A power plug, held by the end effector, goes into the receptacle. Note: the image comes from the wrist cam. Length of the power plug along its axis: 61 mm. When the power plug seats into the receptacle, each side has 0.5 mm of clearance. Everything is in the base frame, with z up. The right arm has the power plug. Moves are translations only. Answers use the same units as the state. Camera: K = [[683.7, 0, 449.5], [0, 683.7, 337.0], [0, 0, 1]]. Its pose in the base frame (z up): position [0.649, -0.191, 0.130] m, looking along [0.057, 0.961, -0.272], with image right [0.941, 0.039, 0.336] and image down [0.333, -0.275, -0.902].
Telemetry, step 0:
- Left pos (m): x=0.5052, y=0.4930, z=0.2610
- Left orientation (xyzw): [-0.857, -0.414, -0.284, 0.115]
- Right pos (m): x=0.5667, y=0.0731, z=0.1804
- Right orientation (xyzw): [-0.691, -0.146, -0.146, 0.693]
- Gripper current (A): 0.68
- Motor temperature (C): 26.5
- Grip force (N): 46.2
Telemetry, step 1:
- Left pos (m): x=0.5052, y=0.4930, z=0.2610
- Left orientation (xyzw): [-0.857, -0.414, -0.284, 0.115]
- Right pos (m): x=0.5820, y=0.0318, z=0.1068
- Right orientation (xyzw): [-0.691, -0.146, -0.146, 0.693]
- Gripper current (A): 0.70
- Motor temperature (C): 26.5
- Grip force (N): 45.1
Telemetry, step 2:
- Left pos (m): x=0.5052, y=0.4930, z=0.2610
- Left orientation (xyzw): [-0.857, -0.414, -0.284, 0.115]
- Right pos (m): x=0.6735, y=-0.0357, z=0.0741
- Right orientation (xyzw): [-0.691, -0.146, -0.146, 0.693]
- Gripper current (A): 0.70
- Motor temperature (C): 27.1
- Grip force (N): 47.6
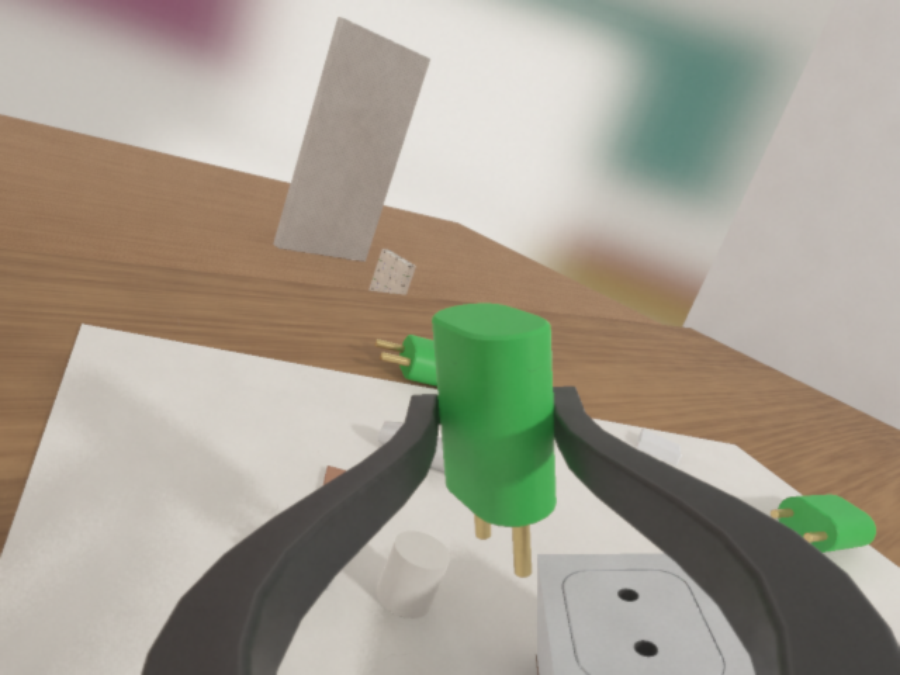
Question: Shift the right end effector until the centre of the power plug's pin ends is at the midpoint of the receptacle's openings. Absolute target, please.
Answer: x=0.7074, y=-0.0446, z=0.0742
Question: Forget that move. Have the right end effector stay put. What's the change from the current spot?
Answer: x=0.0000, y=0.0000, z=0.0000
